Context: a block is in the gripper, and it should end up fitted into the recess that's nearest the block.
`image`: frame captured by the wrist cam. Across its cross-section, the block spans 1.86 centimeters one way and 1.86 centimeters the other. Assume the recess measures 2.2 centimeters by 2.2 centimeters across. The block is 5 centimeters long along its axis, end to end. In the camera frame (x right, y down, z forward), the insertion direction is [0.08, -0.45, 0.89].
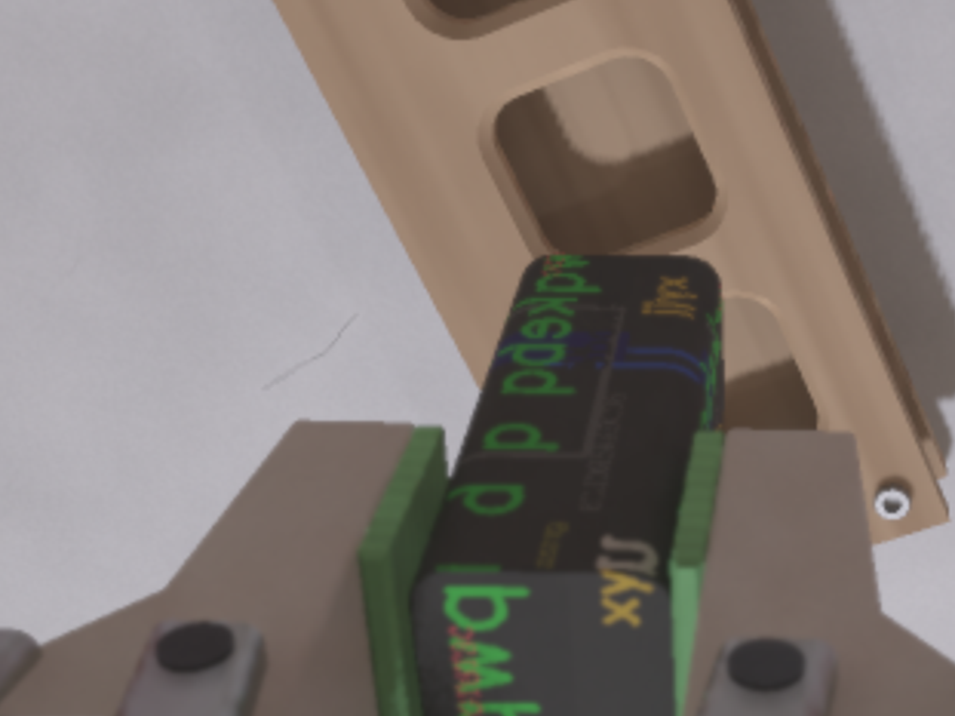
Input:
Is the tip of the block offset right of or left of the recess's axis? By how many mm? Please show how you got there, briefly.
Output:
Tip at (624, 343), recess at (603, 168)
Gap along the axis ≈ 42.7 mm
Pushed straight in, it lands at (671, 180)
Its miss has a component of 68.6 px right
Scale that way ≈ 8.79 px/mm
Offset = 68.6 / 8.79 = 7.8 mm
Answer: 7.8 mm right
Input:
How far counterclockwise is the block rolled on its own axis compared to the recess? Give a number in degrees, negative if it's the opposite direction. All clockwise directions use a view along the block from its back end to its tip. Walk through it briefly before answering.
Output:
Across its tip, its midline runs from (525, 342) to (723, 344)
Matched to the recess, that would run from (535, 375) to (715, 311)
So it's rolled about 22° clockwise
Answer: -22
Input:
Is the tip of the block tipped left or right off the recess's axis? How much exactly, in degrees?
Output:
2° left
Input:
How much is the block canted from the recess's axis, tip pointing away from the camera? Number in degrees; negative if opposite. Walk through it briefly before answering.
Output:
If it were straight, the block would be seen about 27° from end-on
It's seen about 29° from end-on
Its back end leans 29 - 27 = 2° farther from the camera, so its tip points closer to the camera
Answer: -2
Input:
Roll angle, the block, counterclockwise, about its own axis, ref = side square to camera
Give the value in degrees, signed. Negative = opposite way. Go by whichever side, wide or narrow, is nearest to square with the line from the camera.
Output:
14
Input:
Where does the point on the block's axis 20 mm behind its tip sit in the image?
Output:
(598, 456)
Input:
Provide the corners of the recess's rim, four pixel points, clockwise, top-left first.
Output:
(474, 116), (651, 46), (729, 219), (557, 283)
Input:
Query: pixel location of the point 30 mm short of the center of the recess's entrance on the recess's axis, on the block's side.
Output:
(562, 274)
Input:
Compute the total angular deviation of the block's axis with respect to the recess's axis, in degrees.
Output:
2
